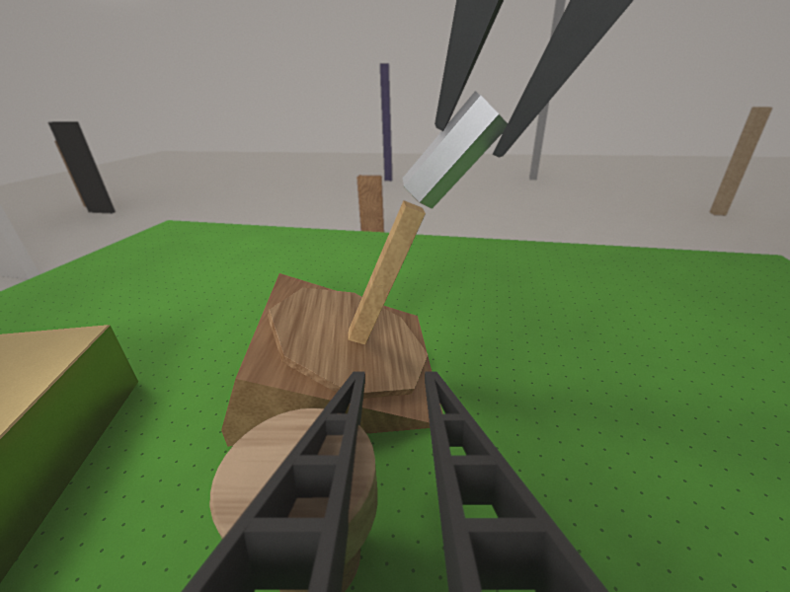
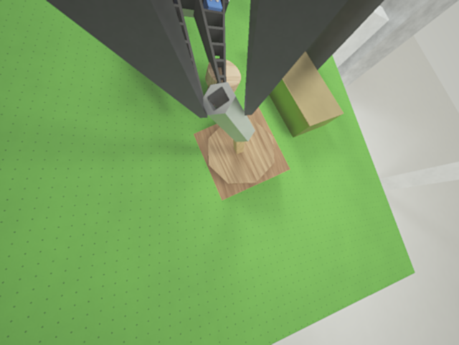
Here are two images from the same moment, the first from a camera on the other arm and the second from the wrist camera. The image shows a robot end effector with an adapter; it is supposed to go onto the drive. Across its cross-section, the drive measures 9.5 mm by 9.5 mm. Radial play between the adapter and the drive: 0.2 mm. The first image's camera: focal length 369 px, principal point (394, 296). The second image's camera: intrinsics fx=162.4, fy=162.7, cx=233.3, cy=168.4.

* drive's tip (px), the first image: (414, 206)
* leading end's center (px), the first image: (417, 193)
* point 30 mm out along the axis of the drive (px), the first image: (445, 137)
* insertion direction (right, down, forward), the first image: [-0.38, 0.82, 0.43]
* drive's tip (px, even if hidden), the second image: (239, 125)
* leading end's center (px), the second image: (242, 131)
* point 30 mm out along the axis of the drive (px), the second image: (239, 104)
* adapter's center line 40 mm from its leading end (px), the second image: (221, 103)
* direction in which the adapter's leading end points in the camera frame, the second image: [0.33, 0.16, 0.93]
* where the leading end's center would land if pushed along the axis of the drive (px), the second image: (242, 133)
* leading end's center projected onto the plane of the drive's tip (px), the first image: (413, 202)
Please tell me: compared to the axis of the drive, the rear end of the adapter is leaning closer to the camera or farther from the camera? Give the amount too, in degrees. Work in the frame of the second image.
0°
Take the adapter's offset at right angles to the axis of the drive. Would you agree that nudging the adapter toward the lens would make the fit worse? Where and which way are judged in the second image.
Yes
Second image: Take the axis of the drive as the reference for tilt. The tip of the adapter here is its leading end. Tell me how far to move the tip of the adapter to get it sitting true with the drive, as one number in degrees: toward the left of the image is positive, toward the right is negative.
18°
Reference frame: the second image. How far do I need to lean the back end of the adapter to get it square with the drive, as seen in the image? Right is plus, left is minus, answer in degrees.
18°
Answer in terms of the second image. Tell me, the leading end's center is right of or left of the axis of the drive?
right
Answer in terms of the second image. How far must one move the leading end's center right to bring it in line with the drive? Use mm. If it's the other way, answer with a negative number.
-3
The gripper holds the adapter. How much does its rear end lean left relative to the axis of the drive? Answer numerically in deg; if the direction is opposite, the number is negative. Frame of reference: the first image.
-18
